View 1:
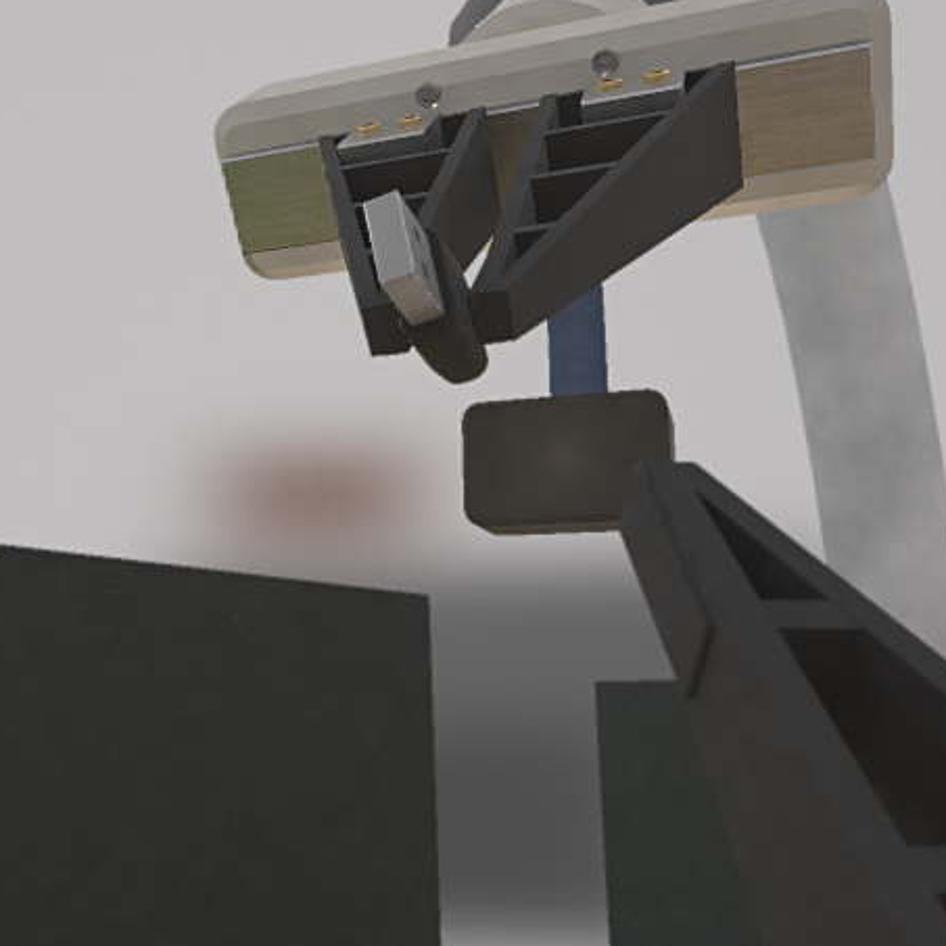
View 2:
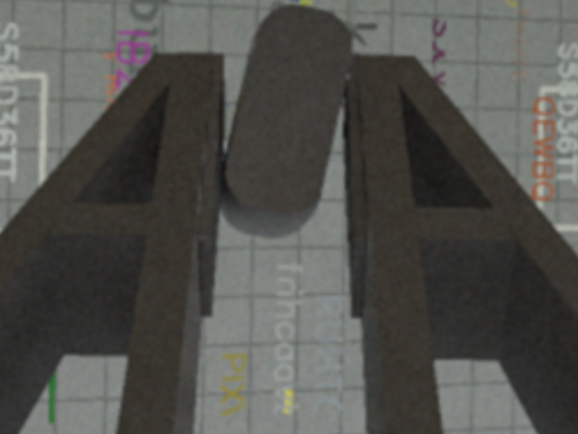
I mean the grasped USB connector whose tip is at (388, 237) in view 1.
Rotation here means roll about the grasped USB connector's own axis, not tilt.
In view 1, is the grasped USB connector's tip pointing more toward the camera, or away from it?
Toward

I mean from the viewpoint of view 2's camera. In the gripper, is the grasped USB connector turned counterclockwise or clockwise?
Clockwise

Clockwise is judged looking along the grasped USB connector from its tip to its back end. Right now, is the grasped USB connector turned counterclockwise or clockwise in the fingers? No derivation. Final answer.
Counterclockwise

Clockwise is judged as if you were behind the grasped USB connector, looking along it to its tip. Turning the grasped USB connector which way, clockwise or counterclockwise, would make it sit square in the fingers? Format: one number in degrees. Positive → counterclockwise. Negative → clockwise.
12
